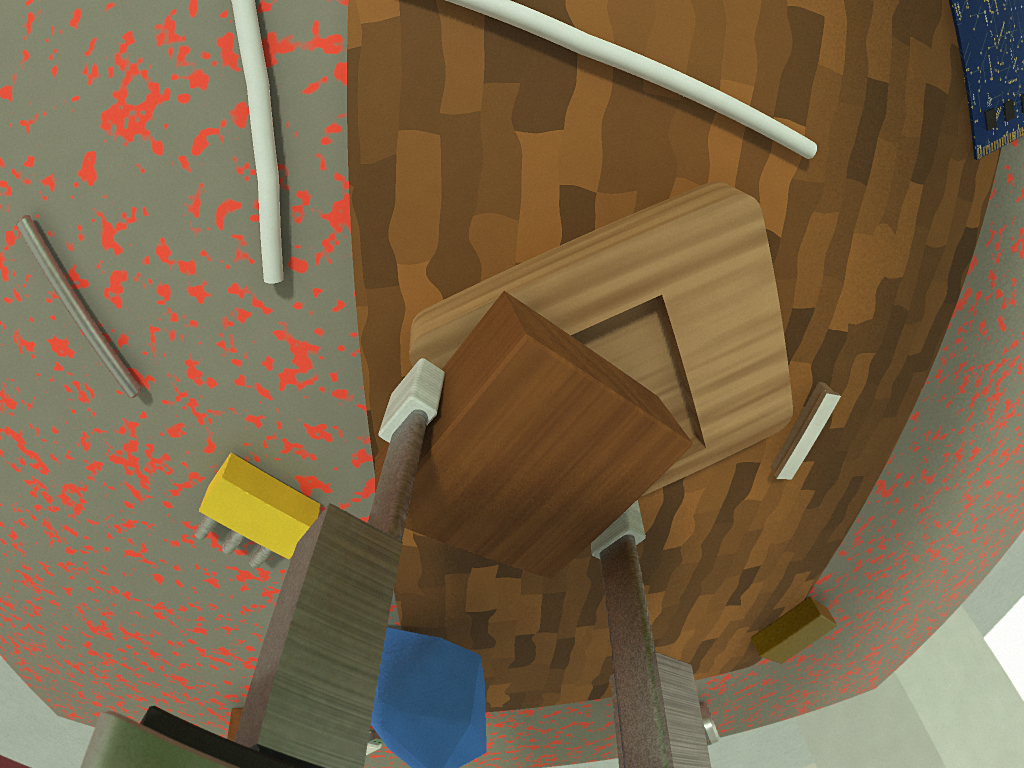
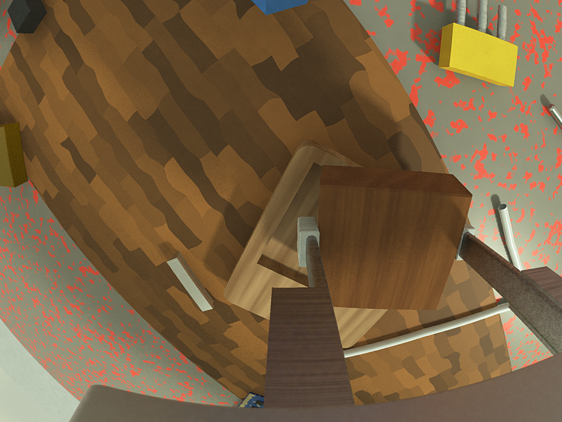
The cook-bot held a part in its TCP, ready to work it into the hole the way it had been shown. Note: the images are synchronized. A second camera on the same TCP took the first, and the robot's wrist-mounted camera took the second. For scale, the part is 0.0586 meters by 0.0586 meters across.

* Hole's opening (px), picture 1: (594, 422)
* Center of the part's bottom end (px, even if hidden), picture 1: (520, 425)
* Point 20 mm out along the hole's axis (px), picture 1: (613, 466)
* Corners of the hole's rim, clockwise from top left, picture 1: (454, 388), (662, 294), (705, 448), (538, 520)
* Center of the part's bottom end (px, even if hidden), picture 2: (381, 228)
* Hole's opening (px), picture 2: (338, 244)
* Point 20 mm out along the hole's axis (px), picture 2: (340, 268)
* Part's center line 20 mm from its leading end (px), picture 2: (387, 252)
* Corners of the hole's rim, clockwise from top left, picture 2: (313, 162), (422, 222), (354, 307), (256, 263)
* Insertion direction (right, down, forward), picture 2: [0.10, -0.39, 0.91]
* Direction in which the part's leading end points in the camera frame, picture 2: [0.15, -0.44, 0.89]
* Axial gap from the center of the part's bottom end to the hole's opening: 3 mm
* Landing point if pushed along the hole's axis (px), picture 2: (380, 225)
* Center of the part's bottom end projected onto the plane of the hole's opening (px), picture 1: (518, 418)
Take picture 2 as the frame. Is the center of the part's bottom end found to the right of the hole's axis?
Yes
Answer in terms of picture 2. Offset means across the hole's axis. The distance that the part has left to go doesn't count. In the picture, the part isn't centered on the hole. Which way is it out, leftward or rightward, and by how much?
Rightward, 22 mm
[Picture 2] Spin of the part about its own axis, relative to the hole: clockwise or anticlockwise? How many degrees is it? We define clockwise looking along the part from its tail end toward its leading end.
Anticlockwise, 27.1°
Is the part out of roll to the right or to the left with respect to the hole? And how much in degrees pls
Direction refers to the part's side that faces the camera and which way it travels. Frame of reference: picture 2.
Left, 27.1°
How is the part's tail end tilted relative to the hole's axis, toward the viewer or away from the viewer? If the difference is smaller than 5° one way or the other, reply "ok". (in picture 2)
ok
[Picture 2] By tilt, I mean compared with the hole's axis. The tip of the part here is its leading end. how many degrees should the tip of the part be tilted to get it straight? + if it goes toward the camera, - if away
-1.7°
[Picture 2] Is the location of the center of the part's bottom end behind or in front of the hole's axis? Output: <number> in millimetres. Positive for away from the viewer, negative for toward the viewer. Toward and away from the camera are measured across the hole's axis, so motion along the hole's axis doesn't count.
-5
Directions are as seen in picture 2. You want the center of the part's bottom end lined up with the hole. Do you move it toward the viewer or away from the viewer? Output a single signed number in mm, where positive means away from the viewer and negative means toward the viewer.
5
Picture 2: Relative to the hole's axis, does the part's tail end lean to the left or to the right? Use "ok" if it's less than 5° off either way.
ok
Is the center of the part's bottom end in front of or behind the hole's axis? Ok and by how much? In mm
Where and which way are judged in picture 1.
In front, 10 mm
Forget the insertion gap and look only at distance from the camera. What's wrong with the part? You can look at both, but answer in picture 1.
Too close to the camera.
